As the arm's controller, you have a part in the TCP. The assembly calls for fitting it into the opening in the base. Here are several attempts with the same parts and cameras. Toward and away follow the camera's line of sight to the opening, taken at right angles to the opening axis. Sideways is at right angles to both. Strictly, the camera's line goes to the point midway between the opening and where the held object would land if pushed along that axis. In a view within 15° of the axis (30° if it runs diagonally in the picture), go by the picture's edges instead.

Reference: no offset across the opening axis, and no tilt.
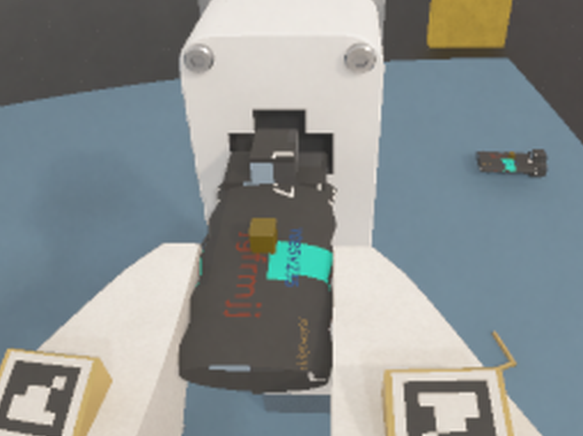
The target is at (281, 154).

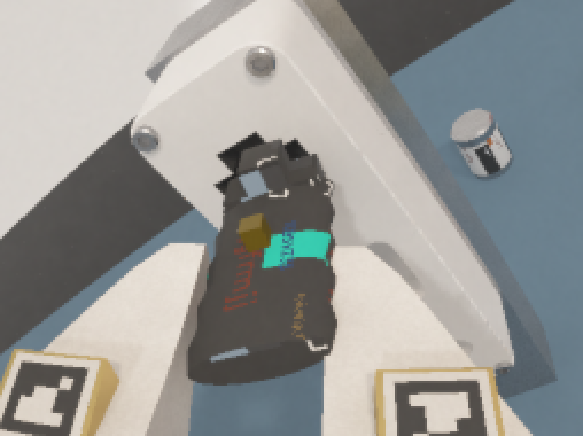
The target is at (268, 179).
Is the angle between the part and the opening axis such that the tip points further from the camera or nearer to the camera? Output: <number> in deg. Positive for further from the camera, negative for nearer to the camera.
8
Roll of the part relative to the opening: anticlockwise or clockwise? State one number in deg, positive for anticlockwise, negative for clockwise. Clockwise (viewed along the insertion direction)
-15
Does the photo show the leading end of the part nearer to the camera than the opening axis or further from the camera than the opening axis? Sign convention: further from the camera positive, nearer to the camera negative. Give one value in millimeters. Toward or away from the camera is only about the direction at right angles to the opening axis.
-1
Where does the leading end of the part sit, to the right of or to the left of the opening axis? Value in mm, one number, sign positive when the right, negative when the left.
3
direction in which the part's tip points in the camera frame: [-0.05, -0.57, 0.82]

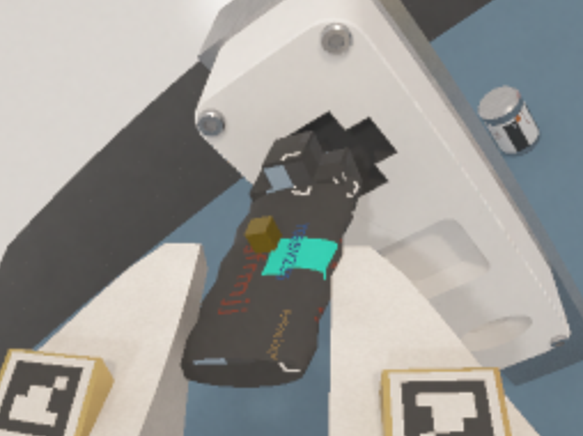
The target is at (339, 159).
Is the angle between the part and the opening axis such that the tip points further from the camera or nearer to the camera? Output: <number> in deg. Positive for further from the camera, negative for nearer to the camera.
2
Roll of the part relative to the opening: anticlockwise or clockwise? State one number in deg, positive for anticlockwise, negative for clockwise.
-15
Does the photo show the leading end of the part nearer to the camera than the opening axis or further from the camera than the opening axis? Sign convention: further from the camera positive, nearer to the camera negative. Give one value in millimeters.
1
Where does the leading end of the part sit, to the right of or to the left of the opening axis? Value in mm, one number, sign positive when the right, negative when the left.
-6
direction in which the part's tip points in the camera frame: [0.17, -0.65, 0.74]

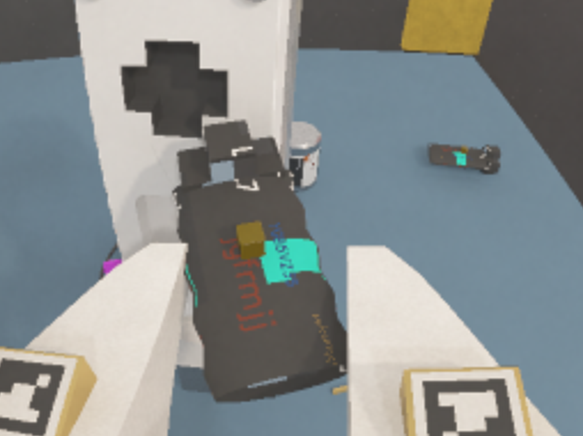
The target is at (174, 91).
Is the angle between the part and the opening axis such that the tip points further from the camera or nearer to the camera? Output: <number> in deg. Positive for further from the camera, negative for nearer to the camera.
0
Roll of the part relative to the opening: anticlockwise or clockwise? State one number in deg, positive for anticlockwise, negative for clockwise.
2
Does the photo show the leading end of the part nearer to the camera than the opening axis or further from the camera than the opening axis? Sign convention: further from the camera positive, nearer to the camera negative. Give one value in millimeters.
8
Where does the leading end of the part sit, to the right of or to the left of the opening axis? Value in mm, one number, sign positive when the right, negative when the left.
17
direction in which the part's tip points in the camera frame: [-0.32, -0.76, 0.57]

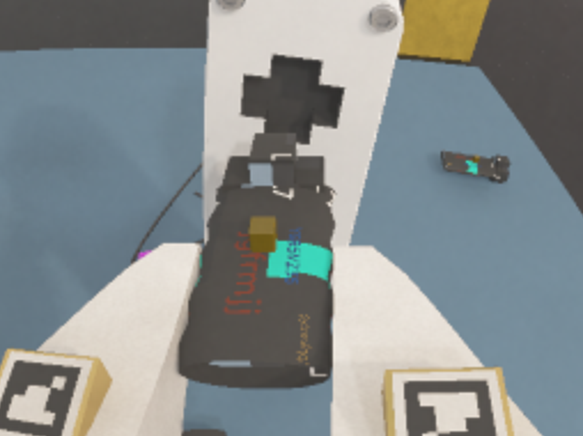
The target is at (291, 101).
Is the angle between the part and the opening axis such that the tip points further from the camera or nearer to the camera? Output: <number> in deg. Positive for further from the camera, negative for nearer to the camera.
2
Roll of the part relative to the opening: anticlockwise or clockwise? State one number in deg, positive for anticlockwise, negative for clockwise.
8
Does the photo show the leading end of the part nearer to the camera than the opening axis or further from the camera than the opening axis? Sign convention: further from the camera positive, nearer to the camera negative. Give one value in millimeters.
9
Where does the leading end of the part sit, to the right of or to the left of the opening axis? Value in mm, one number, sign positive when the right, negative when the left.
-1
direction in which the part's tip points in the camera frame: [-0.03, -0.65, 0.76]
